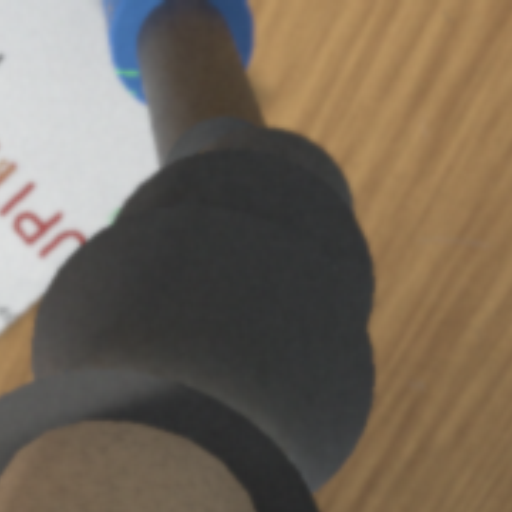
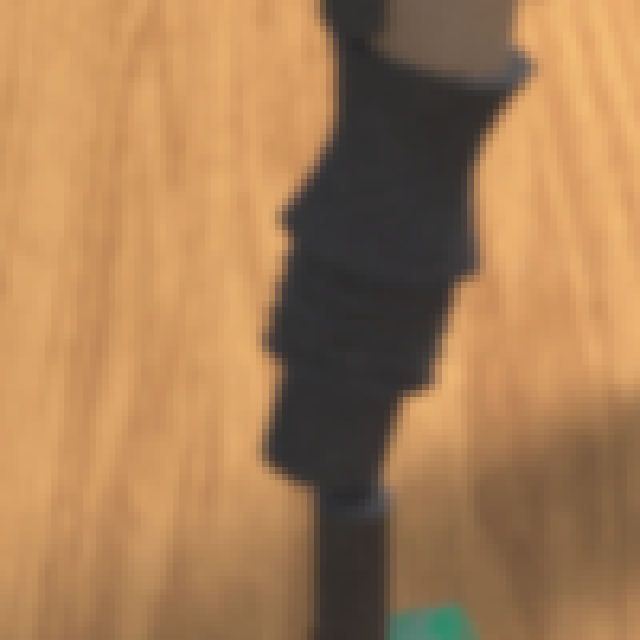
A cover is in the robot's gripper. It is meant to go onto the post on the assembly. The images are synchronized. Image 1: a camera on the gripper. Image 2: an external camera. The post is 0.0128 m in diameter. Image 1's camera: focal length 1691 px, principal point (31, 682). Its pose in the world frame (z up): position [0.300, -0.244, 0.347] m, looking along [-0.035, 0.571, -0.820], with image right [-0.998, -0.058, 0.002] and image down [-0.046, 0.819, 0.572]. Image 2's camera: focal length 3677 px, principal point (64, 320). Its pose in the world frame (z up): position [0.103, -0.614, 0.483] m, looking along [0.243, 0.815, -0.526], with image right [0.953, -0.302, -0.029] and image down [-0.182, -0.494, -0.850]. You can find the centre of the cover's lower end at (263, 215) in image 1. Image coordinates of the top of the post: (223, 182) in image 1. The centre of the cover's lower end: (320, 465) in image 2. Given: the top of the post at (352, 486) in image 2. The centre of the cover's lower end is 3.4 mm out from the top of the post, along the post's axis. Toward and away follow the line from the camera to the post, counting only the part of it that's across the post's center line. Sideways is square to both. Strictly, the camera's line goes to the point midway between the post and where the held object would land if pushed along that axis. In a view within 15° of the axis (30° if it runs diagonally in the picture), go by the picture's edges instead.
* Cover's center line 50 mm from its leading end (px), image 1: (172, 438)
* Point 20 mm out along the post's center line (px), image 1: (242, 250)
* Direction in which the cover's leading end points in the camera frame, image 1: [0.26, -0.59, 0.77]
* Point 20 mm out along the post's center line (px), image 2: (354, 375)
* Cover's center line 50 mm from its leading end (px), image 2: (399, 164)
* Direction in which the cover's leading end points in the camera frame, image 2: [-0.20, 0.90, 0.40]
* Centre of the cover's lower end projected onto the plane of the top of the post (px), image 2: (320, 484)
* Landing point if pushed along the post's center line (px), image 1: (260, 204)
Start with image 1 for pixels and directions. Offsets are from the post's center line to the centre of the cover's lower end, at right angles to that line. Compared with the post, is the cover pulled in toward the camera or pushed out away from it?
Pushed out
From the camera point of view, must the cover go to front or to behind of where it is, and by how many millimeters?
To front, 3.7 mm
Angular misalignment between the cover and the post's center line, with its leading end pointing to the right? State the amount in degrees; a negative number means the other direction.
15
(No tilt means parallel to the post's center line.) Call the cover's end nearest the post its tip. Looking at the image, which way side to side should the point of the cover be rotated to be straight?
Left
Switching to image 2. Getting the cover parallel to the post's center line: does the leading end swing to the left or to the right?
Right
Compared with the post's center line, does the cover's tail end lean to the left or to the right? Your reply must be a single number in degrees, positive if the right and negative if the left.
13
